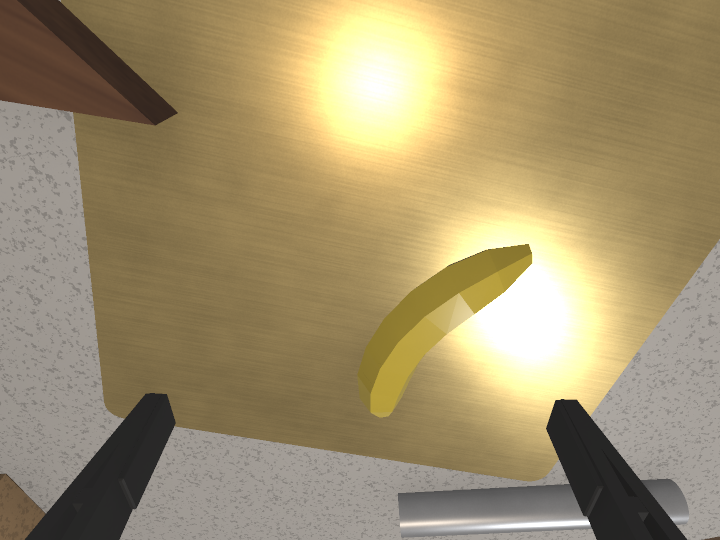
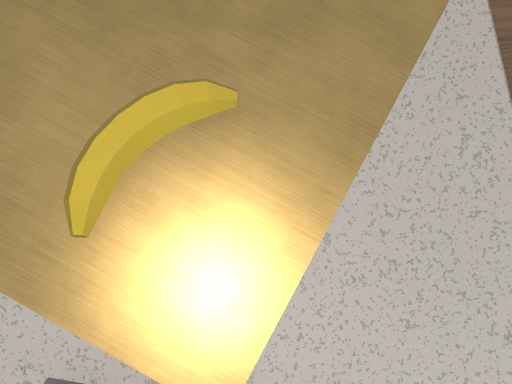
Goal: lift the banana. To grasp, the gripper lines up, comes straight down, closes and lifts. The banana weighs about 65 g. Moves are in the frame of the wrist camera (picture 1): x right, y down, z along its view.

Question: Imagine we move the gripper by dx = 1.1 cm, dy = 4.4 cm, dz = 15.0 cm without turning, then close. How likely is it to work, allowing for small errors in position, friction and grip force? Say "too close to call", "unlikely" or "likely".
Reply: too close to call
